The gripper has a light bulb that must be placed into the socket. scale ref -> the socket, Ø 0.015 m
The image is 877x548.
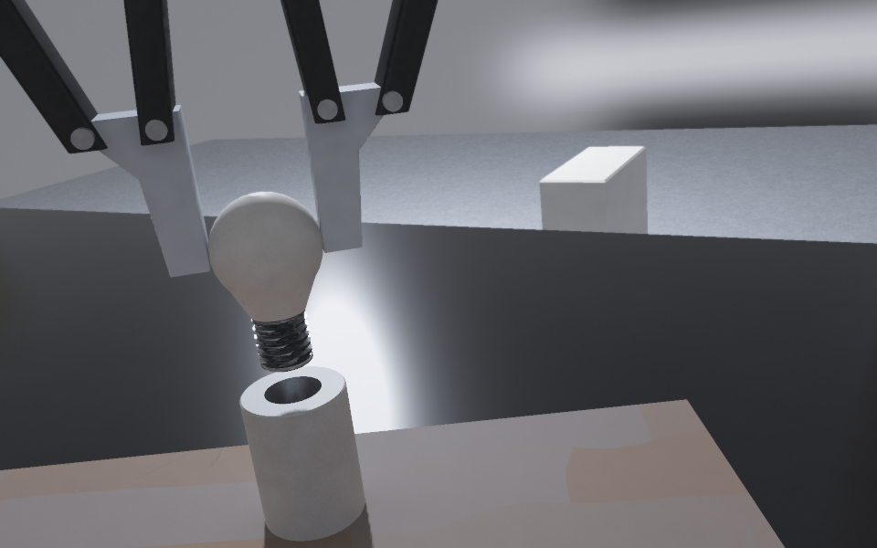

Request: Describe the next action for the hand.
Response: It's lined up and straight, so push it straight in.
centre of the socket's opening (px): (293, 389)
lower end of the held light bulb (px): (287, 361)
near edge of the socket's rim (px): (295, 402)
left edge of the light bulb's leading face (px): (261, 366)
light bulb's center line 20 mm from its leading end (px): (274, 288)
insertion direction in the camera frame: [0.11, 0.94, 0.33]
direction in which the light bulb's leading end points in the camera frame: [0.10, 0.94, 0.33]
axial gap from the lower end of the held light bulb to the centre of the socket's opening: 8.4 mm
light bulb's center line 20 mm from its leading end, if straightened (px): (273, 288)
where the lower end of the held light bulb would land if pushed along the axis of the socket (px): (292, 389)
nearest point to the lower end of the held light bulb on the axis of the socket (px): (287, 360)
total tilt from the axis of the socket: 0°
